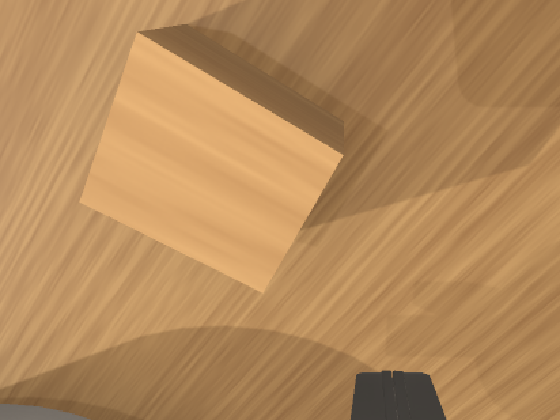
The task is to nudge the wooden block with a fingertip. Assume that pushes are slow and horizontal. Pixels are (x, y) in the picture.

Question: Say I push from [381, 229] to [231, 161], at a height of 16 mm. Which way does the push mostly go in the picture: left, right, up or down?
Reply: left

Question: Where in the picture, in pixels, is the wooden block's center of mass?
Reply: [224, 157]

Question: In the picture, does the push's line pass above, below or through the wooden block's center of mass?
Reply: Through it

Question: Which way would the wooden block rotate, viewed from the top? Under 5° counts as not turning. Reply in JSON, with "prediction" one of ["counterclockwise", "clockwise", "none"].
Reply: {"prediction": "none"}
